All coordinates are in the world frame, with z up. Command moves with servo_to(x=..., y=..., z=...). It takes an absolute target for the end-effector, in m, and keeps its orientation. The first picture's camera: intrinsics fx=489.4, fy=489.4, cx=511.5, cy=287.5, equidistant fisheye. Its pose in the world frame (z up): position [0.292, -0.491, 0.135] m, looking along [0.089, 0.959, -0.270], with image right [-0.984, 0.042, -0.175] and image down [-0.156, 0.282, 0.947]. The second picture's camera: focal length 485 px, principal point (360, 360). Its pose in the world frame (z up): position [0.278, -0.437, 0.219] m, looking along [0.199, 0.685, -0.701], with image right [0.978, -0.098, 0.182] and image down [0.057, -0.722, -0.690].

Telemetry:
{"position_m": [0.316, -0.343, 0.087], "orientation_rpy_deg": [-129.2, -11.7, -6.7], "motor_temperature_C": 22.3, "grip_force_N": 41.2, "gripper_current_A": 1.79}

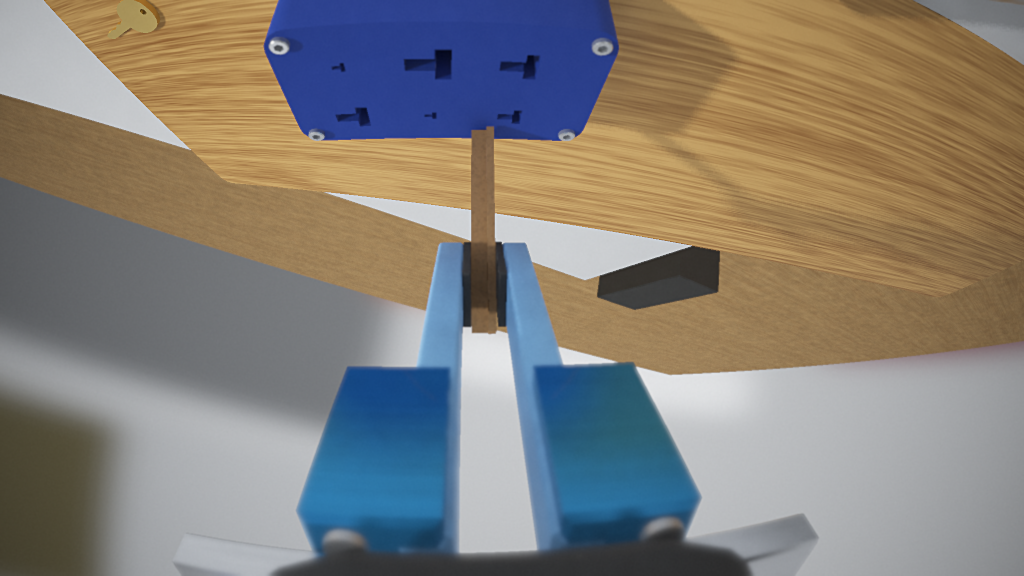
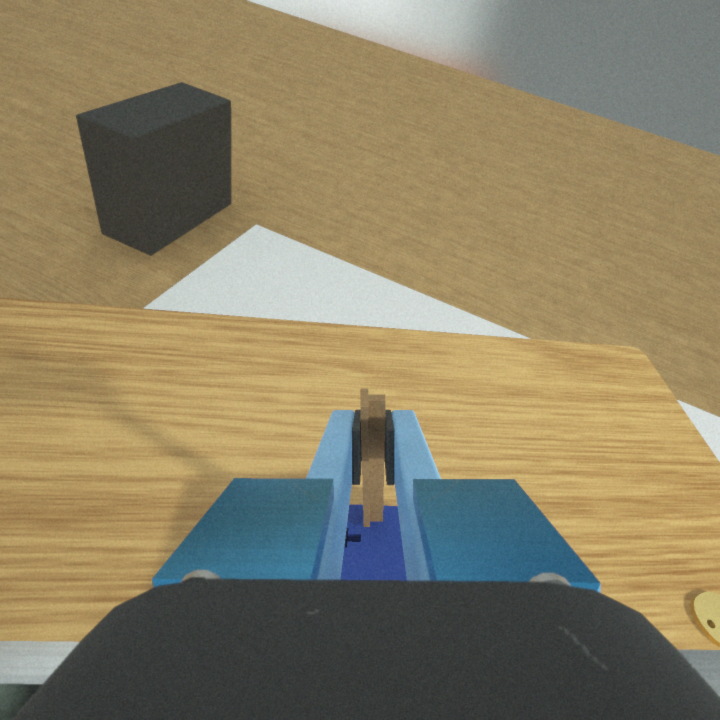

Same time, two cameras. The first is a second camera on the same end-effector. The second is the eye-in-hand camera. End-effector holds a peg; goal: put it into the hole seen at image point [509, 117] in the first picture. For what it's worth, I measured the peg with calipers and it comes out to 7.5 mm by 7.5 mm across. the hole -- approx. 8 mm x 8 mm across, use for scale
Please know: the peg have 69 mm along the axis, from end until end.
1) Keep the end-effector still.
servo_to(x=0.316, y=-0.343, z=0.087)
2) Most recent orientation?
[-129.2, -11.7, -6.7]
